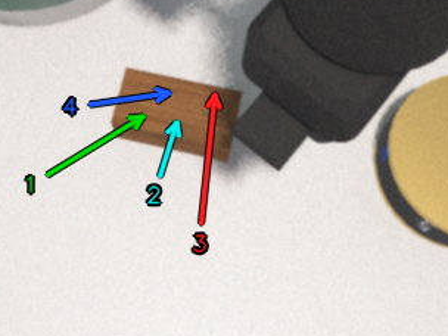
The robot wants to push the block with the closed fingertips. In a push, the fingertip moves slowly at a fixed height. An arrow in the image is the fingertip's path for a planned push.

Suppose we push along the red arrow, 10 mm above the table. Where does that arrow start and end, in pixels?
From (201, 223) to (214, 94)

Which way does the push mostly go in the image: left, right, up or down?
up

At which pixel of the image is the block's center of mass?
(177, 115)

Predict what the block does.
It slides, and turns counterclockwise by about 60° (seen from above).
